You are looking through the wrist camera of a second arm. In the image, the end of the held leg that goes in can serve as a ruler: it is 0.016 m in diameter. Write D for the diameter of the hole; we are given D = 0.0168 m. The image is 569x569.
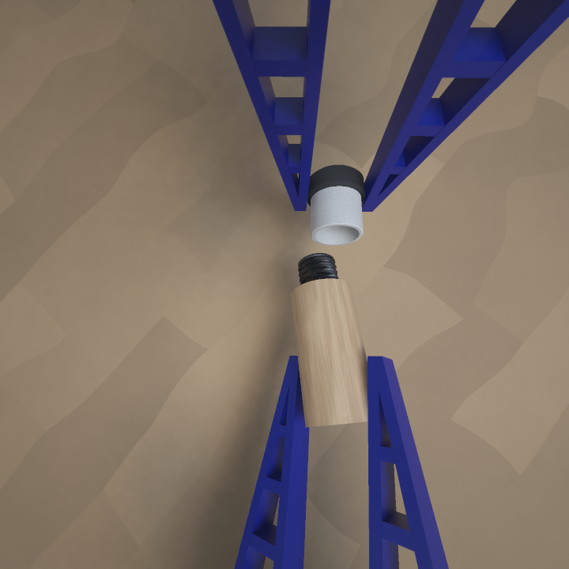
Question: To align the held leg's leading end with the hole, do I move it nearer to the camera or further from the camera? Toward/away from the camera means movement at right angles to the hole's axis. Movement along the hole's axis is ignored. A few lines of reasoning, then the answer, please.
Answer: Tip at (316, 262), hole at (336, 235)
Gap along the axis ≈ 6.1 mm
Pushed straight in, it lands at (315, 248)
Its miss has a component of 11.9 px further from the camera
Scale that way ≈ 0.99 px/mm
Offset = 11.9 / 0.99 = 12.0 mm
Answer: nearer

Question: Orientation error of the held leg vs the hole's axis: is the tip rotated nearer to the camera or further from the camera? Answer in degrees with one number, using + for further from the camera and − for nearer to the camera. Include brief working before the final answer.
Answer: If it were straight, the held leg would be seen about 71° from end-on
It's seen about 60° from end-on
Its tail end leans 71 - 60 = 11° nearer to the camera, so its tip points further from the camera
Answer: 11

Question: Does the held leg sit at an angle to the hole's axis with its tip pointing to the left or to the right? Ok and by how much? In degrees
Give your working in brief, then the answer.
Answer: Tip at (316, 262)
50 mm back along its center line: (336, 389)
If it were straight, that would be at (317, 390)
The difference has a component of 19.1 px to the right
At about 2.86 px/mm, that's 19.1 / 2.86 = 6.7 mm
Its tail end leans asin(6.7 / 50) = 8° that way, so its tip points to the left
Answer: left, 8°

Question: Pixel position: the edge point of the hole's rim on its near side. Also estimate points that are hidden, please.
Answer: (337, 225)

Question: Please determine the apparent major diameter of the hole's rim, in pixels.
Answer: 45 px

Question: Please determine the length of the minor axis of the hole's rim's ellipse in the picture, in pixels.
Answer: 19 px

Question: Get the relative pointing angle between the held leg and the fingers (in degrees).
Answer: 12°

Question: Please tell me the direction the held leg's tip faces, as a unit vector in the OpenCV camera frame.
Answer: [-0.09, -0.88, 0.46]
